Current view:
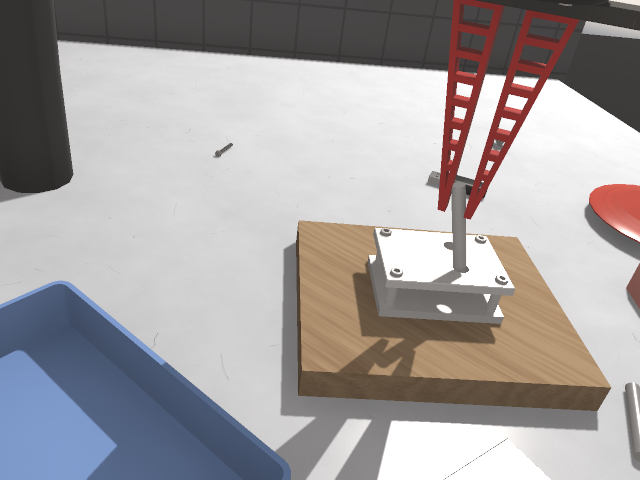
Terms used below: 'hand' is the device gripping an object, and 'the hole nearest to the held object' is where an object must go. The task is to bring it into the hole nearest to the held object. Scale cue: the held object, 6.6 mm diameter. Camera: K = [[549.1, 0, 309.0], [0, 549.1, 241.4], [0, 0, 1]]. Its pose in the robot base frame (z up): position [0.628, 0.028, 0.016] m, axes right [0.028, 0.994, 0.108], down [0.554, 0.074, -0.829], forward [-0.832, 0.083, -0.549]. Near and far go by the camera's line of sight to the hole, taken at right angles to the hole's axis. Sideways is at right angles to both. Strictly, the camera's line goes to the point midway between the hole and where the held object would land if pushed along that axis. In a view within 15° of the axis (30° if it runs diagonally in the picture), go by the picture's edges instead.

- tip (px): [459, 265]
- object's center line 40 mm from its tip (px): [458, 192]
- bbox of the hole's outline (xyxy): [452, 263, 469, 272]
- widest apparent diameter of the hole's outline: 17 px
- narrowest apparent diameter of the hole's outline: 9 px
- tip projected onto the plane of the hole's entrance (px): [457, 271]
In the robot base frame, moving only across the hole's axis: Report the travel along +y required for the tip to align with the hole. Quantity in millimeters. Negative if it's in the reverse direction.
2
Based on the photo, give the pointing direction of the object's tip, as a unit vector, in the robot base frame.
[0.11, 0.24, -0.96]
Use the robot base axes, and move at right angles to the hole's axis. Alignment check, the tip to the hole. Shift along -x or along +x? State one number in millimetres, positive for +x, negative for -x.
-3
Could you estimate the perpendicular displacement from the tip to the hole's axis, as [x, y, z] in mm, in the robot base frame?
[-2.9, 2.3, 0.0]
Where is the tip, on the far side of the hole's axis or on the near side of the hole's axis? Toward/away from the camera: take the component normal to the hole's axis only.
near side
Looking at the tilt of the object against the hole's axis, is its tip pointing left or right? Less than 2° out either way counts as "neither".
right
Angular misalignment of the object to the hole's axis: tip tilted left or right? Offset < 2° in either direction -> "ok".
right
